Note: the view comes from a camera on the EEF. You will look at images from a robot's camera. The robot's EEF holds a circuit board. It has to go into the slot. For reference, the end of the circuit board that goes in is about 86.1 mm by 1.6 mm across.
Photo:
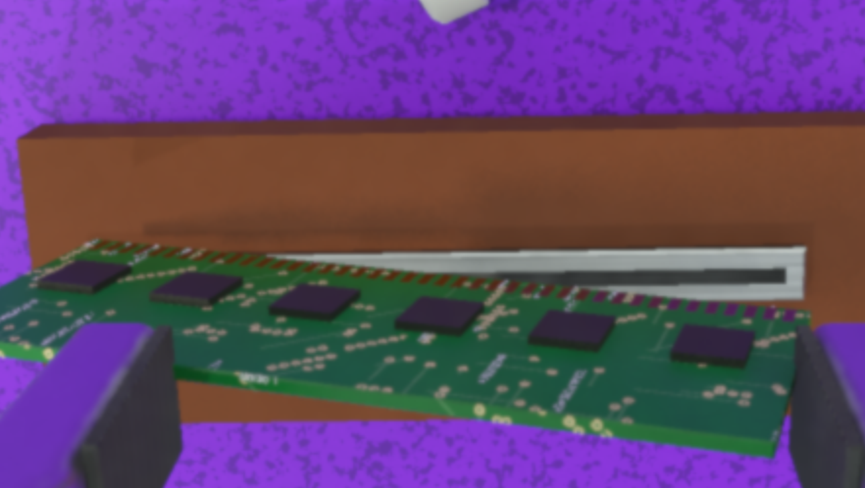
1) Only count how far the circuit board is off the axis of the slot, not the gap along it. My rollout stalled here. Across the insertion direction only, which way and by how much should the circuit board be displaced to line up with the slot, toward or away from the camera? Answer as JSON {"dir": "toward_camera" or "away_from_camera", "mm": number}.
{"dir": "away_from_camera", "mm": 5.5}
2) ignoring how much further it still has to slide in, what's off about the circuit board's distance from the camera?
it's too close
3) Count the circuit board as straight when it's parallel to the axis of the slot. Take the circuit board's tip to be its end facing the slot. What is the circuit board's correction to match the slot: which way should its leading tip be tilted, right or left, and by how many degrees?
Left, 16 degrees
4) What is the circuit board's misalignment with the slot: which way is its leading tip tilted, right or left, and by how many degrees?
Right, 16 degrees
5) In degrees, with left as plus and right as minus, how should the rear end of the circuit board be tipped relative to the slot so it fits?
-16°
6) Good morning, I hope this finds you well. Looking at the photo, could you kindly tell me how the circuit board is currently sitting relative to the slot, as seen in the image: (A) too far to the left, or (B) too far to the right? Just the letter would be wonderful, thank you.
A
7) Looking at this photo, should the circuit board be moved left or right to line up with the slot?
It should be moved right.
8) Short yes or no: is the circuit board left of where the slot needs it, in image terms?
Yes
